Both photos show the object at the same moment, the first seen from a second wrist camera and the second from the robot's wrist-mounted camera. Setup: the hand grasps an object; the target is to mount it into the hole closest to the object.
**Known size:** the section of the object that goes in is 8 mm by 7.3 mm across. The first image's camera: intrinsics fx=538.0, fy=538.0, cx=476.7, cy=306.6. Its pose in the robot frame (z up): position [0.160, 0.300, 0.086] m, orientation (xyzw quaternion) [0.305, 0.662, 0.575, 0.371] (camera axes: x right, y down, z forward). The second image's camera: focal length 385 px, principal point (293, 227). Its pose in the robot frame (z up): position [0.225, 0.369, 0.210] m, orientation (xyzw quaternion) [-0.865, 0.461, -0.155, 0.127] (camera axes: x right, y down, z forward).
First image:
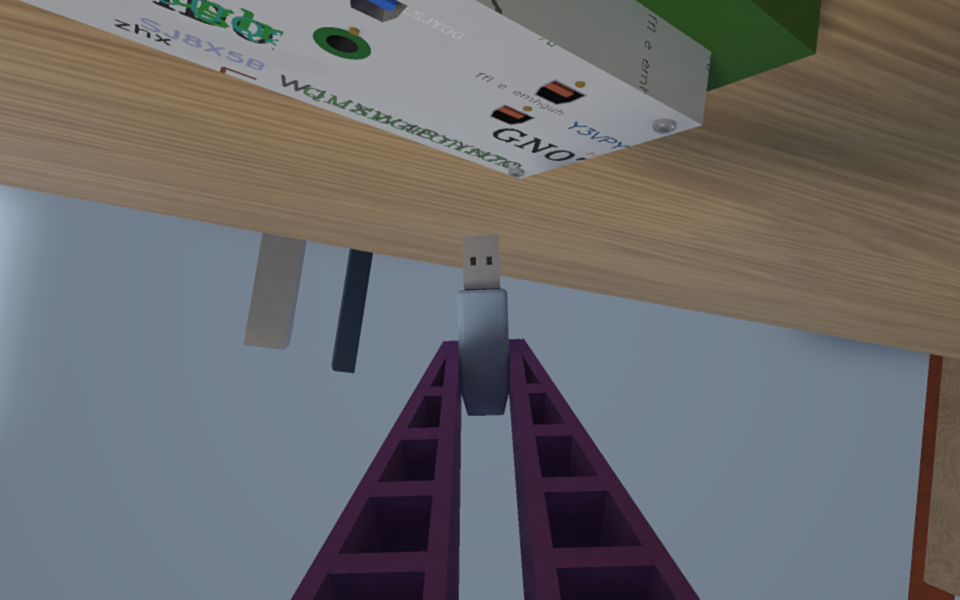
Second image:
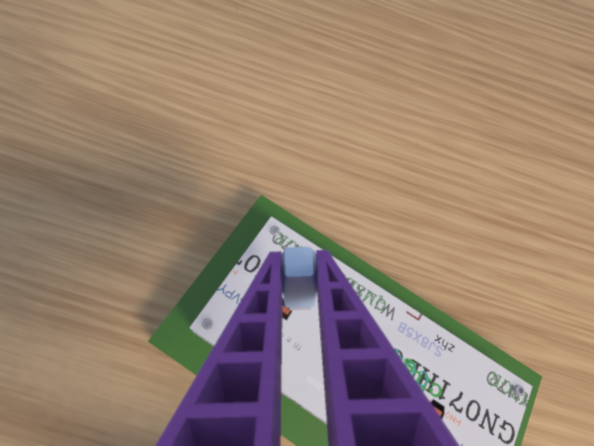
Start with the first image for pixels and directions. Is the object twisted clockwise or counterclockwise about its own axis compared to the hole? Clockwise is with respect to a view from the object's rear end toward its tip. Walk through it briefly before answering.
Across its tip, its midline runs from (462, 236) to (498, 235)
Matched to the hole, that would run from (465, 235) to (495, 236)
So it's rolled about 33° counterclockwise
Final answer: Counterclockwise
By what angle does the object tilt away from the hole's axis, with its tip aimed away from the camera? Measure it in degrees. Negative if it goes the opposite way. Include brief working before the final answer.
If it were straight, the object would be seen about 79° from end-on
It's seen about 85° from end-on
Its rear end leans 85 - 79 = 6° away from the camera, so its tip points towards the camera
Final answer: -6
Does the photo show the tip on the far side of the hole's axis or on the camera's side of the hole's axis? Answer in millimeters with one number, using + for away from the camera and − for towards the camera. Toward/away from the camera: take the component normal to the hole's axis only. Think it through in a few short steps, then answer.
Tip at (480, 236), hole at (510, 116)
Gap along the axis ≈ 29.2 mm
Pushed straight in, it lands at (498, 110)
Its miss has a component of 3.7 px towards the camera
Scale that way ≈ 1.85 px/mm
Offset = 3.7 / 1.85 = 2.0 mm
Final answer: -2.0
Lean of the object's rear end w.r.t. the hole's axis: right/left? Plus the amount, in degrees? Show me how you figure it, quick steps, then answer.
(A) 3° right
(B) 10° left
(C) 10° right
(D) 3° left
Tip at (480, 236)
30 mm back along its center line: (484, 368)
If it were straight, that would be at (461, 369)
The difference has a component of 23.0 px right
At about 4.46 px/mm, that's 23.0 / 4.46 = 5.2 mm
Its rear end leans asin(5.2 / 30) = 10° that way, so its tip points left
Final answer: C
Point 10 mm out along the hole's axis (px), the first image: (504, 157)
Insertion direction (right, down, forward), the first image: [0.14, -0.99, 0.06]
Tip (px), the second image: (300, 301)
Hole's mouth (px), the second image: (283, 308)
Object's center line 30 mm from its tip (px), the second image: (299, 273)
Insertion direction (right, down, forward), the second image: [-0.15, 0.36, 0.92]
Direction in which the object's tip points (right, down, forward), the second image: [0.02, 0.47, 0.88]
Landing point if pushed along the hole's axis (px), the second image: (289, 312)
